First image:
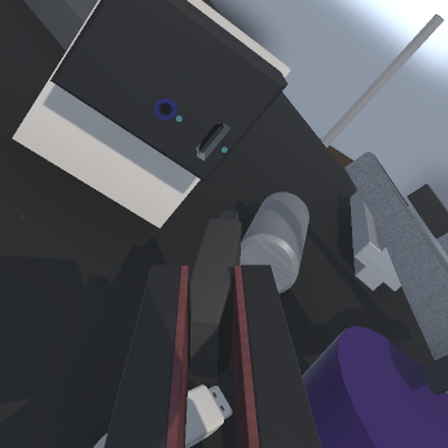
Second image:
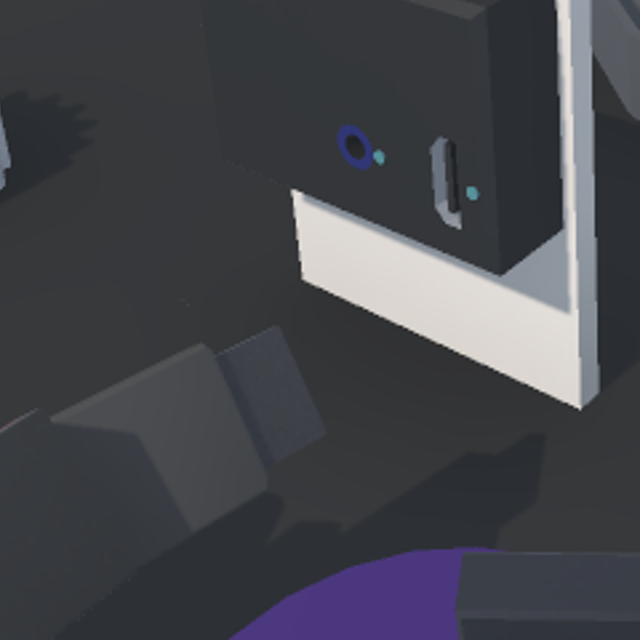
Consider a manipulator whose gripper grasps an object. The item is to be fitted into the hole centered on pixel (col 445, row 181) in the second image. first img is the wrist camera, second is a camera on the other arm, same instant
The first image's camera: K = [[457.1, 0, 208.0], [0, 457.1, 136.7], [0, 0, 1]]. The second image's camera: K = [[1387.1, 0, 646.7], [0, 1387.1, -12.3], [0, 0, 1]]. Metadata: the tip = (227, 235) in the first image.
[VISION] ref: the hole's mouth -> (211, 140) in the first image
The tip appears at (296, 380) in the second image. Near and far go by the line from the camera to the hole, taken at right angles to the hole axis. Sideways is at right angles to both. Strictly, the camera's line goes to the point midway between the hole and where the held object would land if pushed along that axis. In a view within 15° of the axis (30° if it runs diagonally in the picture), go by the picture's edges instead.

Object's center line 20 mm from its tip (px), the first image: (218, 281)
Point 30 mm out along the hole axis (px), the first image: (212, 186)
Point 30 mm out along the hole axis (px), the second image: (285, 286)
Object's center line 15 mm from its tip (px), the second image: (182, 443)
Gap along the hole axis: 37 mm
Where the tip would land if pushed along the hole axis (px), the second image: (496, 235)
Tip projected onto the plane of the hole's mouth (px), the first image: (223, 168)
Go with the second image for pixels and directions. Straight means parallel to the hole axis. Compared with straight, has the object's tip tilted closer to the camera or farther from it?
Closer to the camera.
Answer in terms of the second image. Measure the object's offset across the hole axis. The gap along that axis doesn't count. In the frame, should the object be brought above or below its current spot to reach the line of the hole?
Above
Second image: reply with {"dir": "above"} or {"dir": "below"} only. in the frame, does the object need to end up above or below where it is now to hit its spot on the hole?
{"dir": "above"}
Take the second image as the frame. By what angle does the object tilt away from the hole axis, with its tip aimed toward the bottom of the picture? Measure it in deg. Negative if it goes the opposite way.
7
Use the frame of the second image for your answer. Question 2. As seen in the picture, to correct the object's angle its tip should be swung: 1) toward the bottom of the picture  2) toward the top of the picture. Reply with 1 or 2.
2
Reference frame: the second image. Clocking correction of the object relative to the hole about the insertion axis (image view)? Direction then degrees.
CW 37 deg
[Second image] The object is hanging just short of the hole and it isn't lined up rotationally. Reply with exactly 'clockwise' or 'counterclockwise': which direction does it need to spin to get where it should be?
clockwise
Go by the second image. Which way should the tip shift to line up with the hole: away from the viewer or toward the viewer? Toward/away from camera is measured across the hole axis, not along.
Away
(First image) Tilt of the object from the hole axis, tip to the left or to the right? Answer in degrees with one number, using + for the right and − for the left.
8
